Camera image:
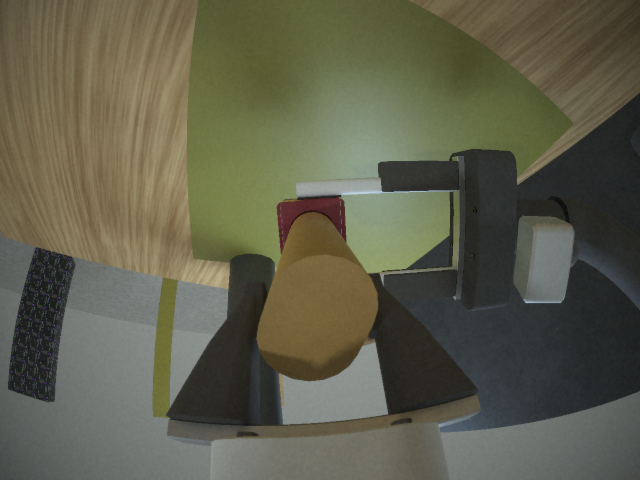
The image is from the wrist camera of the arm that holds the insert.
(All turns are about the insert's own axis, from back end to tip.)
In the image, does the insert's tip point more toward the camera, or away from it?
away
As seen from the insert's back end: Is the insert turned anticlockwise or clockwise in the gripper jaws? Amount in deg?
24.6° clockwise
